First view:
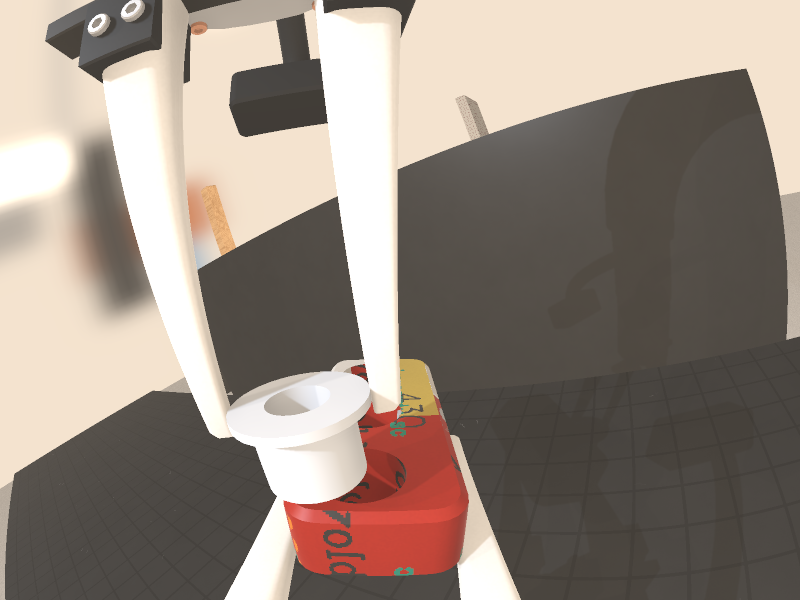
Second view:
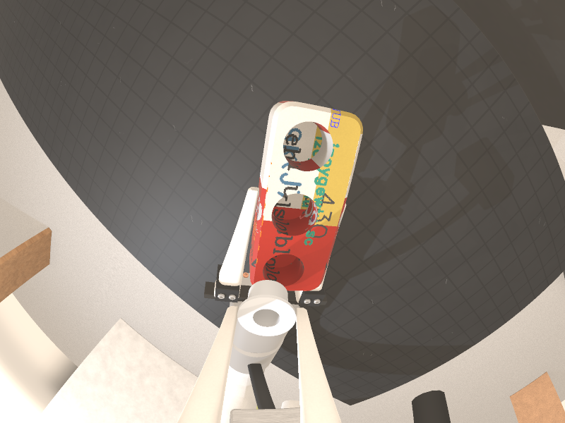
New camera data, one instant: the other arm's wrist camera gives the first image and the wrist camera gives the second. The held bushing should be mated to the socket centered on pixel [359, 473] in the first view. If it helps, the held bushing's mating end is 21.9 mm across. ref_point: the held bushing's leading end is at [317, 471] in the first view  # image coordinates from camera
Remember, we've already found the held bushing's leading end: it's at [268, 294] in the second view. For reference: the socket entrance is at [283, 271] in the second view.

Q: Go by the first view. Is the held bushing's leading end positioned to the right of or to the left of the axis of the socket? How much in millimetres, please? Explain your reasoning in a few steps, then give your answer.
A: Leading end at [317, 471], socket at [359, 473]
Gap along the axis ≈ 8.5 mm
Pushed straight in, it lands at [321, 500]
Its miss has a component of 40.9 px to the left
Scale that way ≈ 4.16 px/mm
Offset = 40.9 / 4.16 = 9.8 mm
Answer: 9.8 mm left
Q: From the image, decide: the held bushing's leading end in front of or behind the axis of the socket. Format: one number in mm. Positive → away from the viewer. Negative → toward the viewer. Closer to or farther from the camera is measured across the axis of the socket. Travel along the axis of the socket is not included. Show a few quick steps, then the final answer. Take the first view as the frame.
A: The first view: leading end at [317, 471], socket at [359, 473]
The second view: leading end at [268, 294], socket at [283, 271]
Let g be the gap along the axis, d the offset away from the first view's camera, and s the offset to the right in the first view
s ≈ -9.8 mm
In the first view it looks 0.7 mm out along the axis: 0.8 g + 0.6 d + 0.04 s = 0.7
In the second view it looks 11.4 mm out along the axis: 0.63 g - 0.77 d + 0.13 s = 11.4
Solving: g = 8.5 mm, d = -9.5 mm
Answer: -9.5
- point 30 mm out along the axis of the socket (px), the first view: [353, 363]
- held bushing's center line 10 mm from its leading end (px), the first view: [306, 433]
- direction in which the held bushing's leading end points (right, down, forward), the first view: [0.14, 0.97, 0.18]
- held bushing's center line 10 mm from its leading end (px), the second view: [267, 307]
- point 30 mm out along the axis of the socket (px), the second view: [292, 309]
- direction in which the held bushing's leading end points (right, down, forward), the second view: [0.00, -0.41, 0.91]
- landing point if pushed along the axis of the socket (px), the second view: [266, 285]
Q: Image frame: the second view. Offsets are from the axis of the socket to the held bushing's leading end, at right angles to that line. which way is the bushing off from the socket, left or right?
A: left
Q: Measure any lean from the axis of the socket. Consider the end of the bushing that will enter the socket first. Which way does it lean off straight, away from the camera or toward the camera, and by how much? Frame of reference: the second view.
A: Away from the camera, 2°
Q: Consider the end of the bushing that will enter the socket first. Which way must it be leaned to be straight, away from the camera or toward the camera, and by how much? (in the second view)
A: Toward the camera, 2°
